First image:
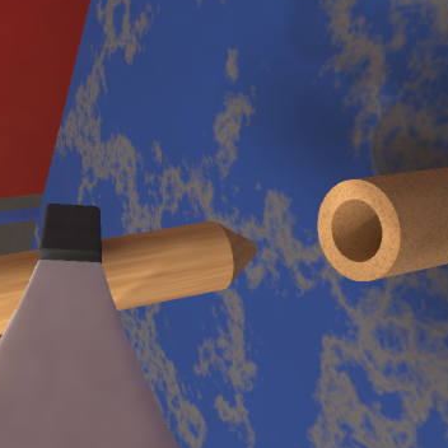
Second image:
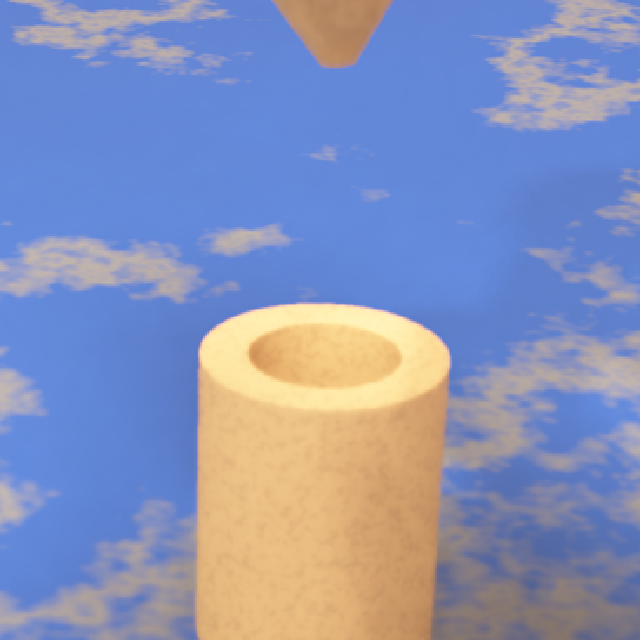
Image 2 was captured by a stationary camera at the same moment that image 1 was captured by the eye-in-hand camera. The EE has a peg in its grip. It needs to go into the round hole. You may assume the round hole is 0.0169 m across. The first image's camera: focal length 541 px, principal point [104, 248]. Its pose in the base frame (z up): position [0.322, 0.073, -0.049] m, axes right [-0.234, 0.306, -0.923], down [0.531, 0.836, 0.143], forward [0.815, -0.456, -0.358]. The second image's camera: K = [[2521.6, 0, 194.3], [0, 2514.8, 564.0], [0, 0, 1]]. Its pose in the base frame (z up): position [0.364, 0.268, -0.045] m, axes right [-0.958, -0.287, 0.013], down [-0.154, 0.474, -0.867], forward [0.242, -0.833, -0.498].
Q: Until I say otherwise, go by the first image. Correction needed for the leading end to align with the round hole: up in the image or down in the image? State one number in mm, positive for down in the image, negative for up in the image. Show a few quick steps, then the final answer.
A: Leading end at [252, 248], round hole at [355, 230]
Gap along the axis ≈ 33.2 mm
Pushed straight in, it lands at [355, 230]
Its miss has a component of 0.1 px up in the image
Scale that way ≈ 3.77 px/mm
Offset = 0.1 / 3.77 = 0.0 mm
Answer: 0.0
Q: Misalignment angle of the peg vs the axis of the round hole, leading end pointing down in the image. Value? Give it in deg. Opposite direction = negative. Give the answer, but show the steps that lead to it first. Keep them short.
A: Leading end at [252, 248]
50 mm back along its center line: [52, 285]
If it were straight, that would be at [56, 282]
The difference has a component of 2.2 px down in the image
At about 4.64 px/mm, that's 2.2 / 4.64 = 0.5 mm
Its rear end leans asin(0.5 / 50) = 1° that way, so its leading end points up in the image
Answer: -1
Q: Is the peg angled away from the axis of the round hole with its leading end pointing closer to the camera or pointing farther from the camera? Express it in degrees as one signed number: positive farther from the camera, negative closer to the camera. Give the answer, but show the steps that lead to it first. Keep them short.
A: If it were straight, the peg would be seen about 54° from end-on
It's seen about 60° from end-on
Its rear end leans 60 - 54 = 6° farther from the camera, so its leading end points closer to the camera
Answer: -6
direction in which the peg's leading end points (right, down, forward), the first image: [0.95, -0.16, 0.26]
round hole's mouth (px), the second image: [324, 354]
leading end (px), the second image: [337, 62]
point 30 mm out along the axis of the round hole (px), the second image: [336, 92]
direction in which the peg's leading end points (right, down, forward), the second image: [0.07, 0.90, 0.44]
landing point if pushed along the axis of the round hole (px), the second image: [325, 355]
